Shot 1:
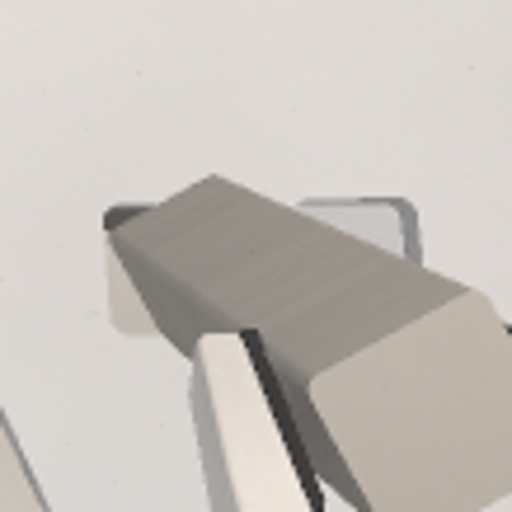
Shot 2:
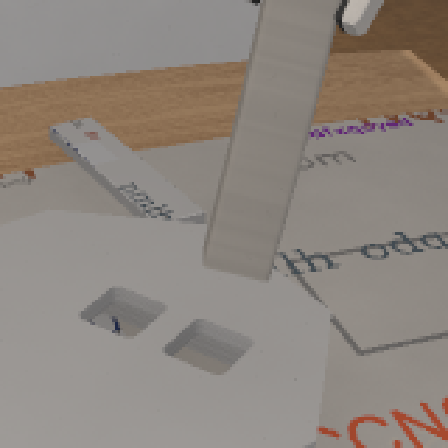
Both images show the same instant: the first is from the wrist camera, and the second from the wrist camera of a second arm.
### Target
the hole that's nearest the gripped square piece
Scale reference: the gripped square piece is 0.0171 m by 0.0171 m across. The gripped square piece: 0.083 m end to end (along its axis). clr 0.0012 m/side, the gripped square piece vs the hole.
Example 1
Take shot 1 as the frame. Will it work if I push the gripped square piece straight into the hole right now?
Not yet. Swing the gripped square piece's back end 14 degrees toward the top of the picture and 9 degrees to the far side, pivoting on its tip. Roll it 28 degrees clockwise, as seen from its back end. Shift the gripped square piece 6 mm to the far side. Then push it straight in.
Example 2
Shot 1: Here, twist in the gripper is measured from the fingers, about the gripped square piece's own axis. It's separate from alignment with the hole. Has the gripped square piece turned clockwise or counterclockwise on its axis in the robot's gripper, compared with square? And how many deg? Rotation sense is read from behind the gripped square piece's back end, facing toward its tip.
Counterclockwise, 28 degrees
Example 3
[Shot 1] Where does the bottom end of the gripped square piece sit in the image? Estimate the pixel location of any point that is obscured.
(192, 257)
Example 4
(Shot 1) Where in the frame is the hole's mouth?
(170, 268)
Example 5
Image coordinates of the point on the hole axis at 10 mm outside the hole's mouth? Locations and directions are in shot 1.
(192, 260)
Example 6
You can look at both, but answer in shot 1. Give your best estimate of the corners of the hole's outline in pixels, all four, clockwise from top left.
(101, 204), (229, 201), (241, 332), (111, 336)
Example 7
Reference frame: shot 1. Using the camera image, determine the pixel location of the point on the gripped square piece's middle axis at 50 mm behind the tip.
(313, 337)
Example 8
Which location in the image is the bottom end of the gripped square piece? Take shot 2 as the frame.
(235, 262)
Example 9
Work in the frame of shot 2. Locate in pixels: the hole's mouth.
(209, 346)
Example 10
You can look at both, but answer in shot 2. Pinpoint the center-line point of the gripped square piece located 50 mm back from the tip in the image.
(283, 73)
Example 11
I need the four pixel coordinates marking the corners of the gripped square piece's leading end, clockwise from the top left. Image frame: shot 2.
(203, 243), (267, 258), (269, 283), (202, 266)
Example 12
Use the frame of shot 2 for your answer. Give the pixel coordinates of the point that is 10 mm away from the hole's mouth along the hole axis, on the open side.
(210, 316)
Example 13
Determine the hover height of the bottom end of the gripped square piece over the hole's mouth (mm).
28 mm
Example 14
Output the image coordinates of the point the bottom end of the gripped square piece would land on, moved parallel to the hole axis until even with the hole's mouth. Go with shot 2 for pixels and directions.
(230, 350)
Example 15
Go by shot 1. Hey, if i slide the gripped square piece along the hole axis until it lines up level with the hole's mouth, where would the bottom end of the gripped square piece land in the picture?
(132, 280)
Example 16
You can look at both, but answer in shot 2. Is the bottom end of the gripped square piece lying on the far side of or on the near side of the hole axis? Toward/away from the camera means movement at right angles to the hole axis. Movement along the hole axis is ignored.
Near side
